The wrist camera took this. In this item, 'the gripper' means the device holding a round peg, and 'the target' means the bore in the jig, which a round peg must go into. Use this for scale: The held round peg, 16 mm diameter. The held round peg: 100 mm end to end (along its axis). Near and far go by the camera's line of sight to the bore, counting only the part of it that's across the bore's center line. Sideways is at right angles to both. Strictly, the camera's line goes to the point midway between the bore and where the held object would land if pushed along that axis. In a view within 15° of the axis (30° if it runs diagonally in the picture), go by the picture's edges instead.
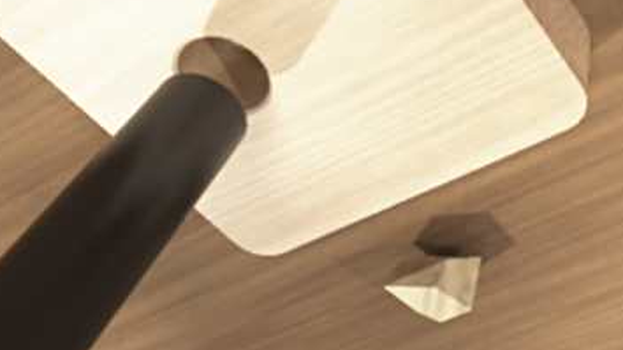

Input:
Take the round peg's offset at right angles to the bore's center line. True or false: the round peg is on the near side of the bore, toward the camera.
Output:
True
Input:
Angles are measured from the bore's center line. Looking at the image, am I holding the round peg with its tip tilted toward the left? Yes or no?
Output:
No
